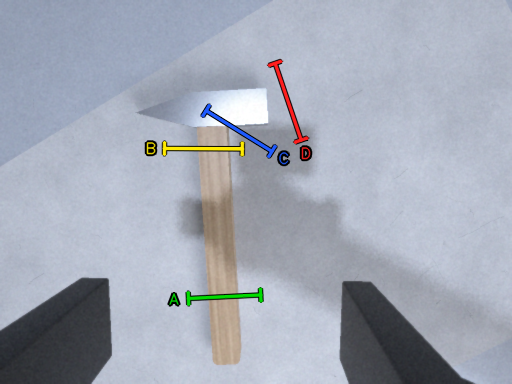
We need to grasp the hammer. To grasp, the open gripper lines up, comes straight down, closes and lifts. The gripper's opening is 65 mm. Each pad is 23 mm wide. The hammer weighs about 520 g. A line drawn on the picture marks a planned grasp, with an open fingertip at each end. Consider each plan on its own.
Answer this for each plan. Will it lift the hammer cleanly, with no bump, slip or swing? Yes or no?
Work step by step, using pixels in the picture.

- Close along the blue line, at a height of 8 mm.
Open fingertips: (206, 110) and (271, 151)
Way in: a finger hits the hammer at (194, 120).
Answer: No

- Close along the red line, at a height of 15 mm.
Open fingertips: (275, 63) and (301, 140)
Way in: clear.
Between the pads: nothing. They close 2 mm to the side of it.
Answer: No

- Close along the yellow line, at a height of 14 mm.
Open fingertips: (164, 148) and (242, 148)
Way in: clear.
The fingers overlap it by 6 mm from their tips.
Width at the pads: 24 mm
Once gripped, the pads press on it head-on.
Weight: about 520 g
Center of mass: (216, 127), 19 mm horizontally from the middle of where it's gripped
The pads can hold that.
Answer: Yes
